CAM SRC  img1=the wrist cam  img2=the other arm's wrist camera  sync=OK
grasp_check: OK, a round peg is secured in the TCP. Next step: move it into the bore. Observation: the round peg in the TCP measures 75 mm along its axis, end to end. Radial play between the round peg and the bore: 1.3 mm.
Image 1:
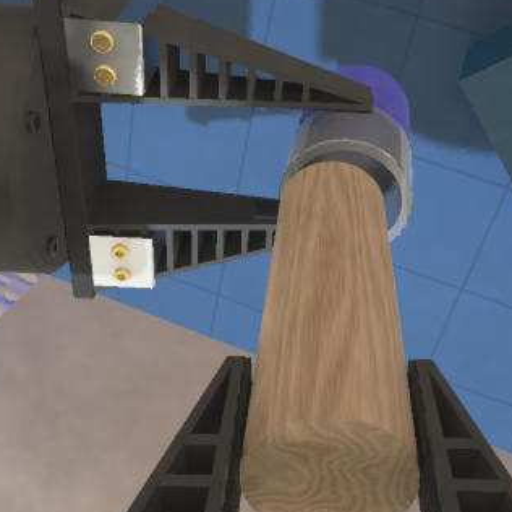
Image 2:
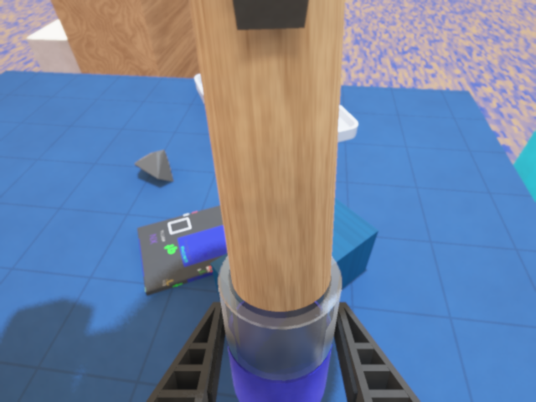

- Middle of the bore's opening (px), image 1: [345, 200]
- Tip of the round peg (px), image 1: [332, 208]
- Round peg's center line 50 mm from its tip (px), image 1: [330, 354]
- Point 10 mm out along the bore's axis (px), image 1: [342, 223]
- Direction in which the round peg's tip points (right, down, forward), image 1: [0.02, -0.47, 0.88]
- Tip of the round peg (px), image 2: [280, 272]
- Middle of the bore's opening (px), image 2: [279, 273]
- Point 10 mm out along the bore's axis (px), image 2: [279, 246]
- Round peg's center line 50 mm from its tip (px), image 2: [270, 62]
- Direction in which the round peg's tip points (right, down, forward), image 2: [0.05, 0.85, 0.52]
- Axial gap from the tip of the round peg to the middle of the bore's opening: 4 mm
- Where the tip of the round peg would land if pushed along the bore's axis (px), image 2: [280, 282]
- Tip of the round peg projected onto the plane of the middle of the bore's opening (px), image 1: [333, 200]
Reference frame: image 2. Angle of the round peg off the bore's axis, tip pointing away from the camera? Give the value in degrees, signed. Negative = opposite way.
-4.2
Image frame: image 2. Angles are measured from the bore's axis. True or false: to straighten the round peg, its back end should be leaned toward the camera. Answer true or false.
true
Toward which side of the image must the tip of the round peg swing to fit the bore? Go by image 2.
Left
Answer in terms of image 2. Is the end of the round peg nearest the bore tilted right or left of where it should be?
right
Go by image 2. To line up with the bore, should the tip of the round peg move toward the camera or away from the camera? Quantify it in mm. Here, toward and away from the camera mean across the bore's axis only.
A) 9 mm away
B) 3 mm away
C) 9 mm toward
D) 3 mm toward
B
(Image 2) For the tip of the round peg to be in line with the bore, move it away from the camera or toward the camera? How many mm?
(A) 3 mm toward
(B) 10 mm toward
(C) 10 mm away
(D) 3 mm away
D
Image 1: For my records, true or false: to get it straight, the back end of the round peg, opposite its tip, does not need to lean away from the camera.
False
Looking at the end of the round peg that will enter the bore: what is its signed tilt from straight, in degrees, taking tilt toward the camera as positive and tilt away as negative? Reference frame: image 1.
-2.4°
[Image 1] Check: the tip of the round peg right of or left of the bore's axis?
Left
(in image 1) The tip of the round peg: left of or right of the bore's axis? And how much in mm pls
Left, 3 mm
